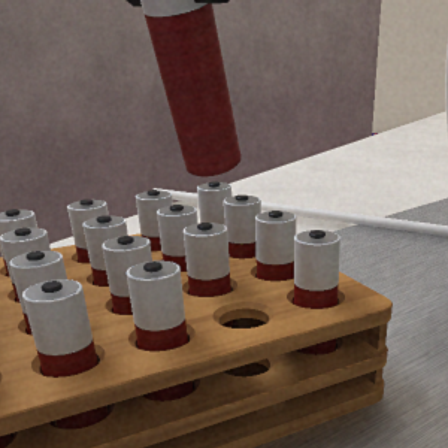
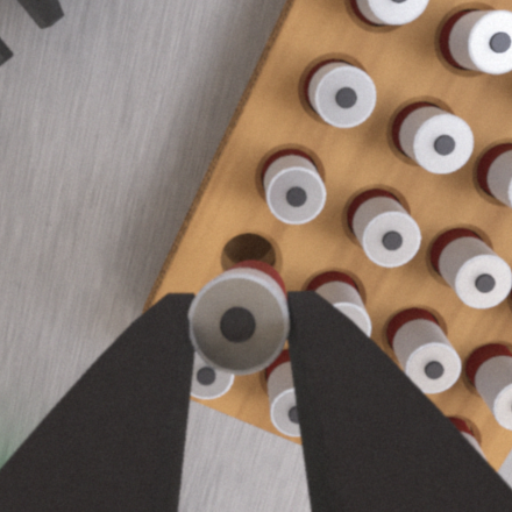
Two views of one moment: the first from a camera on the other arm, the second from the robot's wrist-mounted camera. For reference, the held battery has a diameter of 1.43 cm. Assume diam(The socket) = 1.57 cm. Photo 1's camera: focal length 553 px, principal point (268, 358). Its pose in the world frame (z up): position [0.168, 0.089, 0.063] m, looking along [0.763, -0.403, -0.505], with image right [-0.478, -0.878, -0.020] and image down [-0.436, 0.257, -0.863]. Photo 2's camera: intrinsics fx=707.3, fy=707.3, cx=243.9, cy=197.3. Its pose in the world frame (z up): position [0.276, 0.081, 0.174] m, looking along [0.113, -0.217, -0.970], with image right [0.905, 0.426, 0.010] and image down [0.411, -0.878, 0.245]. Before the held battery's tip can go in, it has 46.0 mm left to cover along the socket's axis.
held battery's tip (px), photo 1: (213, 163)
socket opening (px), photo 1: (243, 314)
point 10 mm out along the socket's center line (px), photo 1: (242, 284)
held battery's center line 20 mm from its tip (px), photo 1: (194, 80)
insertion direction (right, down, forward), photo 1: [0.02, 0.86, 0.51]
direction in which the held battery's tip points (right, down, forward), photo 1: [0.14, 0.68, 0.72]
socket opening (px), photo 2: (248, 261)
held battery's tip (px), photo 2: (252, 294)
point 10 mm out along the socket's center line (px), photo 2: (249, 274)
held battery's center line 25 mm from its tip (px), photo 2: (246, 306)
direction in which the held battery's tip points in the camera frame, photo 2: [0.05, 0.05, 1.00]
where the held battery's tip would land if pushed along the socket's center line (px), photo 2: (248, 230)
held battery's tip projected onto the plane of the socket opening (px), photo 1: (224, 325)
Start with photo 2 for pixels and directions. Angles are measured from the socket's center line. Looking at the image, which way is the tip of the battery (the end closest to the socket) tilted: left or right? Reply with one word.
right
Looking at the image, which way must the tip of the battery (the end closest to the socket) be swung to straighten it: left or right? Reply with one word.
left
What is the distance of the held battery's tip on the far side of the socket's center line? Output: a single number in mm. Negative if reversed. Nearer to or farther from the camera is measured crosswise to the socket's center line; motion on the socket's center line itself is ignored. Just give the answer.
-8.9
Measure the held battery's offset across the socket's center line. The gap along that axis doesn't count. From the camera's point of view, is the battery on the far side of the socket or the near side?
The near side
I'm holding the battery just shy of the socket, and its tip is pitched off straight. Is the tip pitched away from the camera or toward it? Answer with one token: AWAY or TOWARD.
AWAY
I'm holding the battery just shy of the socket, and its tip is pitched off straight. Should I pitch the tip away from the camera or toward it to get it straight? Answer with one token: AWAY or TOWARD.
TOWARD
